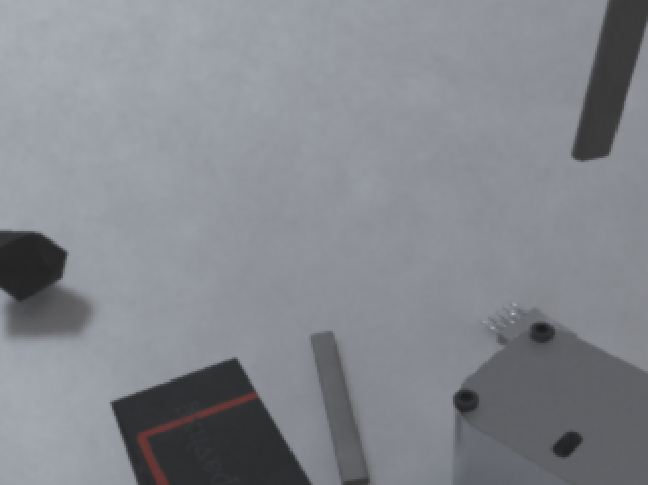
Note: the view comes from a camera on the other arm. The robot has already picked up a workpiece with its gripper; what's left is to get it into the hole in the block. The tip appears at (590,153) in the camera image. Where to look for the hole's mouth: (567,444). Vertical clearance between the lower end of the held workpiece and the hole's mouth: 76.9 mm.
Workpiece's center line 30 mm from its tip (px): (629,7)

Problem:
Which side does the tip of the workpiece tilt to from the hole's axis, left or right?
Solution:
Left

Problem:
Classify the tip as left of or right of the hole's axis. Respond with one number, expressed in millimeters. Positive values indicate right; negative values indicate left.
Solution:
-4.3

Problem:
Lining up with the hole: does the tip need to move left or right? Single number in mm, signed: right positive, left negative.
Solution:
4.3

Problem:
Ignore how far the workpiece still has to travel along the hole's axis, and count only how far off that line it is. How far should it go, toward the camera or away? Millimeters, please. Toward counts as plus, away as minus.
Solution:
+7.4 mm
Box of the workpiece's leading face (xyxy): [570, 145, 610, 161]

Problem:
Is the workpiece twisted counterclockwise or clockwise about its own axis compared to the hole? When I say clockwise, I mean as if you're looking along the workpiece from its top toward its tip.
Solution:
Clockwise

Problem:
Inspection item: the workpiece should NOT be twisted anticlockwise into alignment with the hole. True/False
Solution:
False
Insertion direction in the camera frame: [0.04, 0.65, 0.76]
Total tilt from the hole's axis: 6°
